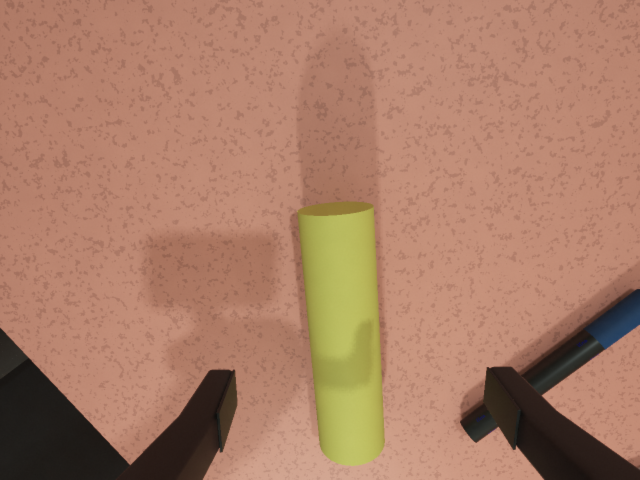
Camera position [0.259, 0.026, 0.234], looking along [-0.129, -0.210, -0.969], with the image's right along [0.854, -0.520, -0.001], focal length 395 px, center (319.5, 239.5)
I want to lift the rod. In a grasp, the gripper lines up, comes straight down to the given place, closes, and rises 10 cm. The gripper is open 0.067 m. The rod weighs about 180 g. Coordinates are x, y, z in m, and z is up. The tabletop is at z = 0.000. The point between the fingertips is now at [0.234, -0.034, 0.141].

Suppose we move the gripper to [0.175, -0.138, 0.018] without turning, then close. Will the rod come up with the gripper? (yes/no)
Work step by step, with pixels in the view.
Open fingertips: [289, 433] and [393, 432]
Their height above the table: 0.018 m
Way in: clear.
The fingers overlap it by 0.023 m from their tips.
Width at the pads: 0.041 m
Once gripped, the pads press on it head-on.
Weight: about 180 g
Center of mass: [344, 333], 0.073 m horizontally from the middle of where it's gripped
The pads can hold that.
Answer: yes

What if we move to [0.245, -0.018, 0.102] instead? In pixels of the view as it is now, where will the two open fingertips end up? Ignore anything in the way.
[257, 271] and [446, 269]

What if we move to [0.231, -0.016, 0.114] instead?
[211, 299] and [416, 297]
